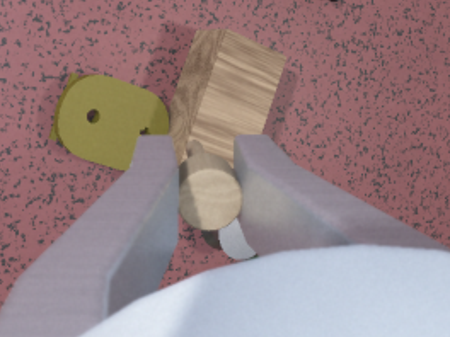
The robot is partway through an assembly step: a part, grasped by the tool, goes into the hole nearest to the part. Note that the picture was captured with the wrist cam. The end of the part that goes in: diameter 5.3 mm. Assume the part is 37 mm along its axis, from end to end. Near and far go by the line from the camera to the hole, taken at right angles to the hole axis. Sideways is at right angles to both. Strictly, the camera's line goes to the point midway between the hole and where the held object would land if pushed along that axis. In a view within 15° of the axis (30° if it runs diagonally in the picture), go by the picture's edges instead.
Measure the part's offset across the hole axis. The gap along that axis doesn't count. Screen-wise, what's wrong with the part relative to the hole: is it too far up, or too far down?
It's too far up on the screen.
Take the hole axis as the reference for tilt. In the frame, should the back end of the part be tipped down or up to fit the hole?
up
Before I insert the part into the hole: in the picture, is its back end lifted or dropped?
Dropped
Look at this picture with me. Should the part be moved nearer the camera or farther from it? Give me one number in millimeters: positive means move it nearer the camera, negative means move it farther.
+3.4 mm
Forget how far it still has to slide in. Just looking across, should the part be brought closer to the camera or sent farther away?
closer
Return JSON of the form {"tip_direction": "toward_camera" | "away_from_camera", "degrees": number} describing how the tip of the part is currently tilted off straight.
{"tip_direction": "away_from_camera", "degrees": 17}
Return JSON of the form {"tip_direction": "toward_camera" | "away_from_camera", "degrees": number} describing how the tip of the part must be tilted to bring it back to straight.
{"tip_direction": "toward_camera", "degrees": 17}
